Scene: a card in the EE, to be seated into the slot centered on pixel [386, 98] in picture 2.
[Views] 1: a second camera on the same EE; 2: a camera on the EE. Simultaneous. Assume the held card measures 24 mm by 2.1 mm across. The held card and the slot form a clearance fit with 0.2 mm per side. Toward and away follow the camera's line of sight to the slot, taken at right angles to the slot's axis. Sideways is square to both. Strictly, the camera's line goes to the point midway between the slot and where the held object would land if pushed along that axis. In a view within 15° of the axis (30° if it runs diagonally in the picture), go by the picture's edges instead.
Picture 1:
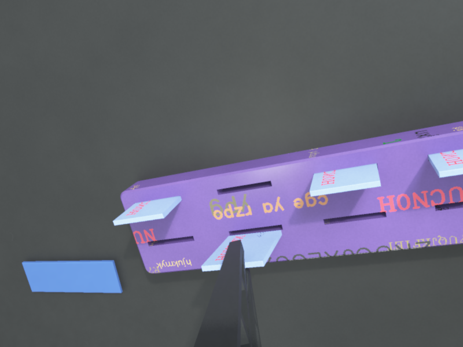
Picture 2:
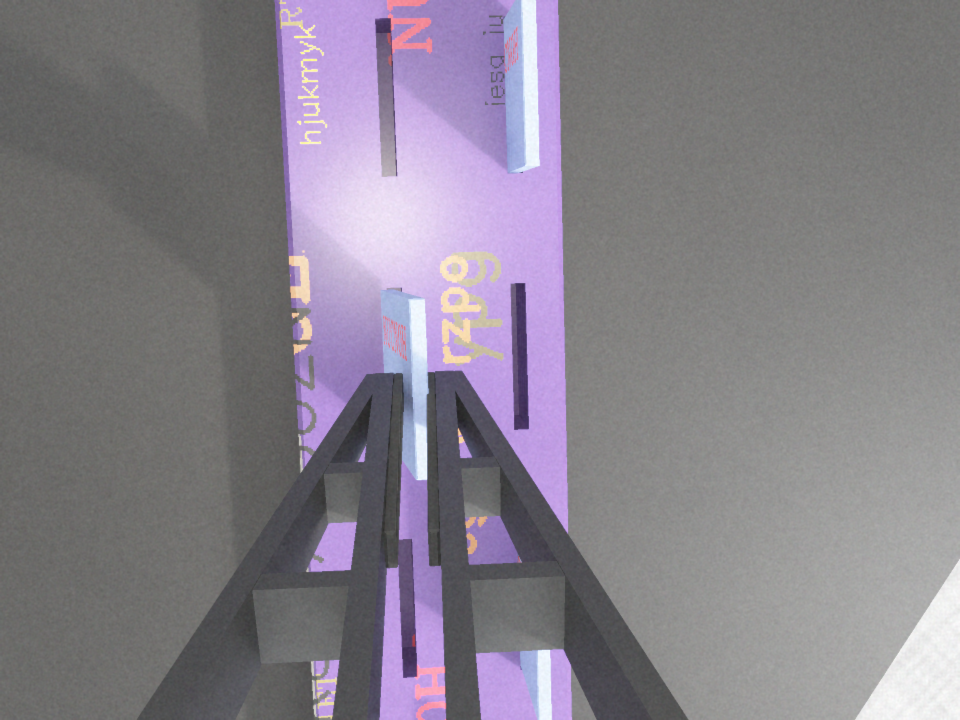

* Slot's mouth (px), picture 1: [170, 241]
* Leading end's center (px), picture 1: [254, 235]
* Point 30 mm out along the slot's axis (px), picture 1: [140, 276]
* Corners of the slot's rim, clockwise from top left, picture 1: [147, 241], [193, 235], [194, 240], [148, 246]
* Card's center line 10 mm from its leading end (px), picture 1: [248, 243]
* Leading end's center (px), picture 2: [390, 364]
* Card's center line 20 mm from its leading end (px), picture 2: [407, 379]
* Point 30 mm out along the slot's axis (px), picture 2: [387, 71]
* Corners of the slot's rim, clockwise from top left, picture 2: [374, 18], [391, 18], [397, 176], [381, 176]
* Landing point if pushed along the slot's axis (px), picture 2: [390, 362]
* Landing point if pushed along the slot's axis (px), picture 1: [255, 233]
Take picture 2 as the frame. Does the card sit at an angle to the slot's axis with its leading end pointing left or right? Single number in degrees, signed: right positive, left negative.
-7
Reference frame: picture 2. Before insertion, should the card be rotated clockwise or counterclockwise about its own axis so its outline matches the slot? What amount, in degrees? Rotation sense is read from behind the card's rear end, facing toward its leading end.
0 degrees
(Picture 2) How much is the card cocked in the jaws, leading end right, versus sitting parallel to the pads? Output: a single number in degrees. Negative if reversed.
-9
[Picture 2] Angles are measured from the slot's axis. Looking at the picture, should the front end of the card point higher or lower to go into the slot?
higher
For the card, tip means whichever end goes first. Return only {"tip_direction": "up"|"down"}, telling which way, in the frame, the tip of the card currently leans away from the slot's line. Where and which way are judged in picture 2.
{"tip_direction": "down"}
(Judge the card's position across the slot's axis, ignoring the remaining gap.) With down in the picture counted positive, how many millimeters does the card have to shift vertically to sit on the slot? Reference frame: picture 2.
-42.1 mm
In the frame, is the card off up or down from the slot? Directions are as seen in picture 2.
down
